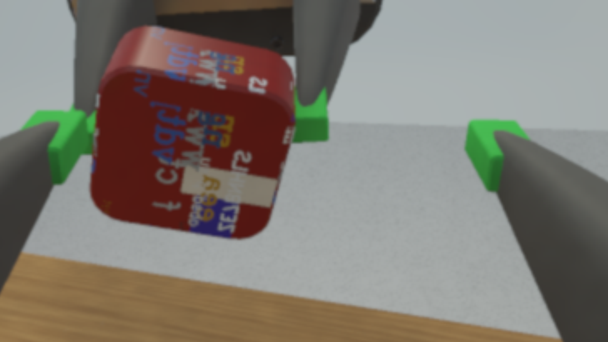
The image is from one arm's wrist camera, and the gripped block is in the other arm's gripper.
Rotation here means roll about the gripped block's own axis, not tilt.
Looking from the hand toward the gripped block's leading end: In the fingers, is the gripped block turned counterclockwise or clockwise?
Counterclockwise

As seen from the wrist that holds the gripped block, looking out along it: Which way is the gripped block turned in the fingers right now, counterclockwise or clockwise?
Counterclockwise

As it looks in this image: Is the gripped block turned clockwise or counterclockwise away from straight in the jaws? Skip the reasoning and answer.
Clockwise

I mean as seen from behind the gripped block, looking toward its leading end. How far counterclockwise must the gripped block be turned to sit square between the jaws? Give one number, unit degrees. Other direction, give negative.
-16
